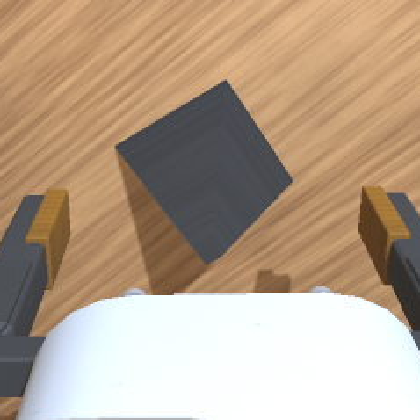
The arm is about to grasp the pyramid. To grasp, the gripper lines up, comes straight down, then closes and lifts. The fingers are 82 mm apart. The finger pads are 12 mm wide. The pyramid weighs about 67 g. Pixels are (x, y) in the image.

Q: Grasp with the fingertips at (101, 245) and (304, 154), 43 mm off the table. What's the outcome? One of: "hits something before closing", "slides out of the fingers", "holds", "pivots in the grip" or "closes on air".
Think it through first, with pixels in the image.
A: Way in: clear.
The fingers overlap it by 20 mm from their tips.
Width at the pads: 22 mm
Once gripped, the pads press on it about 25° from head-on.
Weight: about 67 g
Center of mass: (205, 184), 7 mm horizontally from the middle of where it's gripped
The pads can hold that.
Answer: holds
